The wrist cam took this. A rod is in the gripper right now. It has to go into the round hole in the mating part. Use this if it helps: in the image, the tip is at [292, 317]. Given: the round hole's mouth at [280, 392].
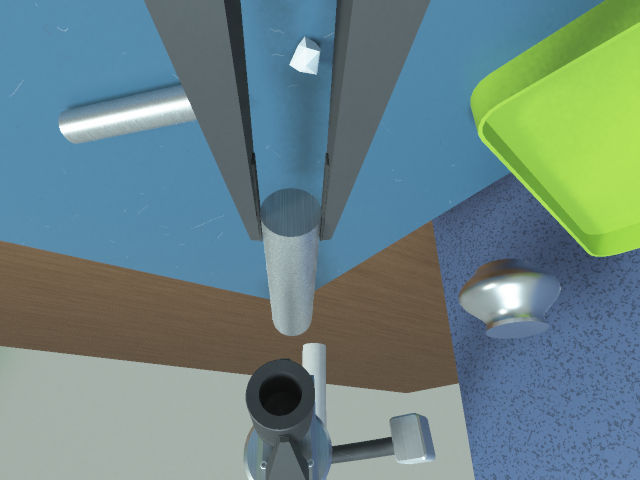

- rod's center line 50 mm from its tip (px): [291, 272]
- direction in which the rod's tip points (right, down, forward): [-0.05, 0.55, 0.83]
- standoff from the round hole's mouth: 8 mm
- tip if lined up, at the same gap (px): [280, 388]
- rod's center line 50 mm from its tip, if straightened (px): [291, 266]

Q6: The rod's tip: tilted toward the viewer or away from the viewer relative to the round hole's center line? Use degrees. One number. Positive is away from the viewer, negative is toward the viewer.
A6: 3

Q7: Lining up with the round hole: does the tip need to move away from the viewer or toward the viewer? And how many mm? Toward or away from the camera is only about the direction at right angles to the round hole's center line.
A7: toward, 37 mm

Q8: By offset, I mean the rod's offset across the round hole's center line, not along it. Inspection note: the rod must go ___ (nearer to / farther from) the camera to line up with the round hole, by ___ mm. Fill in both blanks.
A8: Nearer to, 37 mm

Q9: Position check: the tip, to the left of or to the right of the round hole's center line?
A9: right

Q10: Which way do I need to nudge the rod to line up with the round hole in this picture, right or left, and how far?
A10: Left, 8 mm
